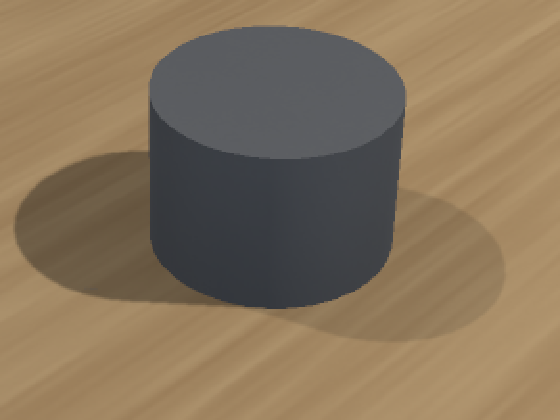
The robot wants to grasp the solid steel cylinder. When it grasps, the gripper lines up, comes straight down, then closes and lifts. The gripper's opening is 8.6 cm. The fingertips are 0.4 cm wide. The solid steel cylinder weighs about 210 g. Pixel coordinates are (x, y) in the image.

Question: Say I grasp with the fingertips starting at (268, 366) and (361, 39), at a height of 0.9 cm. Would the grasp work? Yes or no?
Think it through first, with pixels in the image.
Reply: Way in: clear.
The fingers overlap it by 1.6 cm from their tips.
Width at the pads: 3.4 cm
Once gripped, the pads press on it about 15° from head-on.
Weight: about 210 g
Center of mass: (274, 161), 0.7 cm horizontally from the middle of where it's gripped
The pads can hold that.
Answer: Yes
